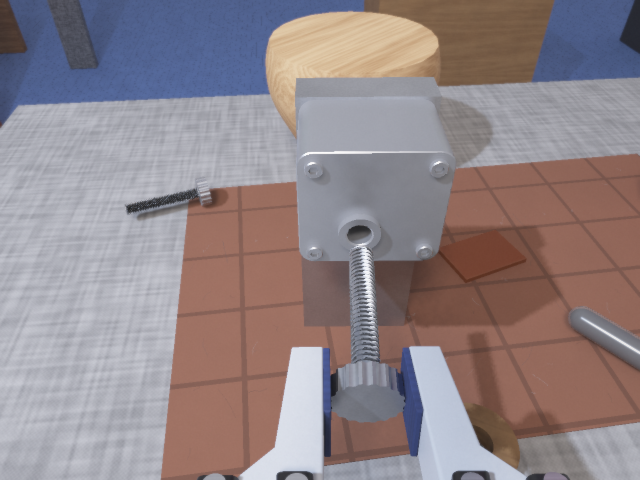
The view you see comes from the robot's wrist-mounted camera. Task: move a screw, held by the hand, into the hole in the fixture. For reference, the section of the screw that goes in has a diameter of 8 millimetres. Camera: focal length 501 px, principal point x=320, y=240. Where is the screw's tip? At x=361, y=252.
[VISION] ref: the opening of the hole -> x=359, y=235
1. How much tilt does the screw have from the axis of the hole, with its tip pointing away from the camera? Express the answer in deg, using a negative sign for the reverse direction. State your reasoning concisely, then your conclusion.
If it were straight, the screw would be seen about 43° from end-on
It's seen about 45° from end-on
Its tail end leans 45 - 43 = 2° away from the camera, so its tip points toward the camera
=> -2
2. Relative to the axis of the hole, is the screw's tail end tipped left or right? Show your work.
Tip at x=361, y=252
50 mm back along its center line: x=366, y=392
If it were straight, that would be at x=374, y=388
The difference has a component of 8.3 px left
At about 3.98 px/mm, that's 8.3 / 3.98 = 2.1 mm
Its tail end leans asin(2.1 / 50) = 2° that way, so its tip points right
=> left
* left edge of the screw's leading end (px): x=349, y=253
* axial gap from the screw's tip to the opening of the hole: 8.4 mm
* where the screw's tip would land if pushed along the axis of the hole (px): x=359, y=235
